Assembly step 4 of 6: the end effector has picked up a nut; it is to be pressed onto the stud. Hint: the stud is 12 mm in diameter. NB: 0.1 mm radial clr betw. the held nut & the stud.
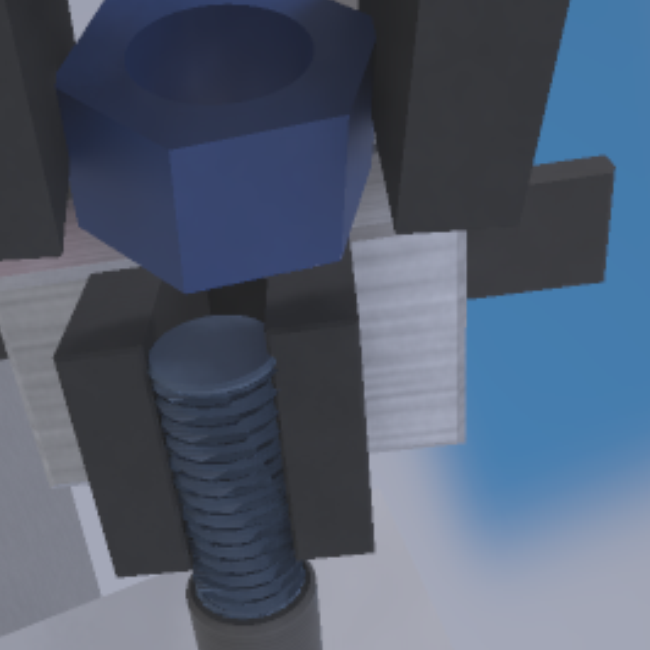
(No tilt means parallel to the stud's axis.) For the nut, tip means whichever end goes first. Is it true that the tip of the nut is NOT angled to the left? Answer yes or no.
no
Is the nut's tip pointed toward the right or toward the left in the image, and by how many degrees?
Toward the left, 4°
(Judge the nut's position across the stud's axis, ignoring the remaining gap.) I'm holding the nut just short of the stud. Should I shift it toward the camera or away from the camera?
I should shift it away from the camera.
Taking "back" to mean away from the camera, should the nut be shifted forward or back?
back
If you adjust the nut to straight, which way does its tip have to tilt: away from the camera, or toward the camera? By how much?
Toward the camera, 10 degrees
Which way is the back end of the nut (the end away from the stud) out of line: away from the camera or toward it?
Toward it
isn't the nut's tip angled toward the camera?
no
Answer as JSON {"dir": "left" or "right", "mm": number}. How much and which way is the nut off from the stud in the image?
{"dir": "right", "mm": 2.8}
